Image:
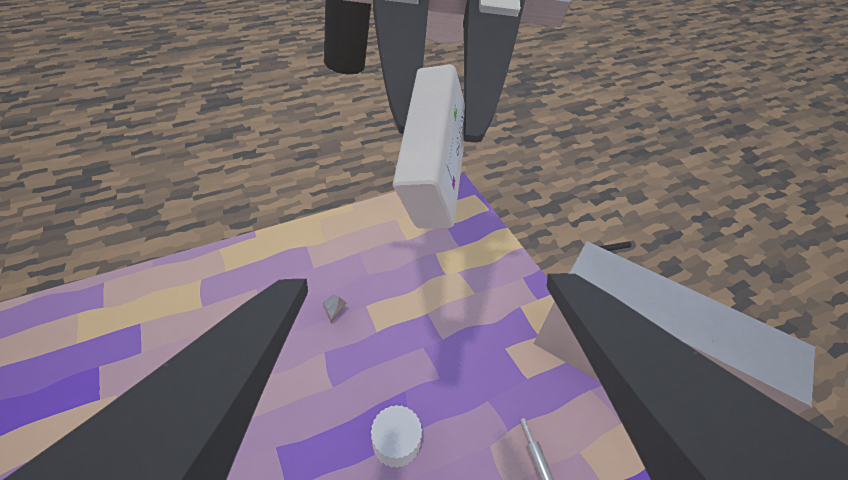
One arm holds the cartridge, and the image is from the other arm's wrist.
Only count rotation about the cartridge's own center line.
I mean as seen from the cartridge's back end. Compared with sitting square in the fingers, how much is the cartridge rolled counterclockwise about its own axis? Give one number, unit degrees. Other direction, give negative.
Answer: -21

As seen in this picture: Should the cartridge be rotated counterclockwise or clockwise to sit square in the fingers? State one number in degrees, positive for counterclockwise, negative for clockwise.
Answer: -21

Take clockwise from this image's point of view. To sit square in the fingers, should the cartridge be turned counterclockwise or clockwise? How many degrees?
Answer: clockwise, 21 degrees
